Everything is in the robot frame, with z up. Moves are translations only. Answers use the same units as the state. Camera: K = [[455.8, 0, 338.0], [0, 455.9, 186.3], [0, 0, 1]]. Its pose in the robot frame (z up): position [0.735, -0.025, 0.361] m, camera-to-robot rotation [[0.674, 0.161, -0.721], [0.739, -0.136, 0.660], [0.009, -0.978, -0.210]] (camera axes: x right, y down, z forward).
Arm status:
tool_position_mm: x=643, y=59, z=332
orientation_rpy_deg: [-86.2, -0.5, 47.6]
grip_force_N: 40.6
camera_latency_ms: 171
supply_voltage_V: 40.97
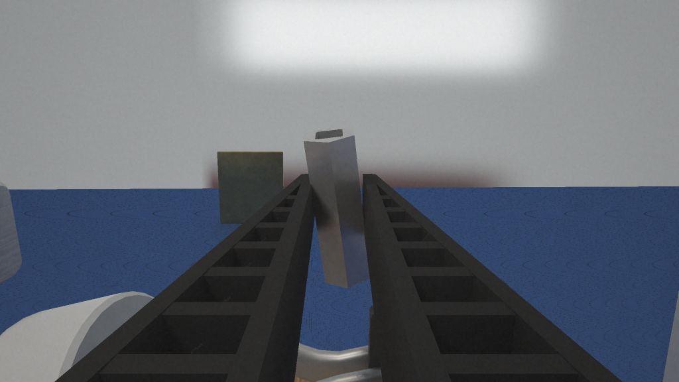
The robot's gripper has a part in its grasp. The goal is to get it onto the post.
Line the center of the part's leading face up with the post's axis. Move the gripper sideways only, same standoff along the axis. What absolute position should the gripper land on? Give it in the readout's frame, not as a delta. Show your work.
Now at x=643, y=59, z=332
Move by x=7, y=7, z=0
x: 643 + 7 = 650
y: 59 + 7 = 66
z: 332 + 0 = 332
=> x=650, y=66, z=332
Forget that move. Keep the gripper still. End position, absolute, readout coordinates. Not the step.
x=643, y=59, z=332
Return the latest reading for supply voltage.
40.97 V
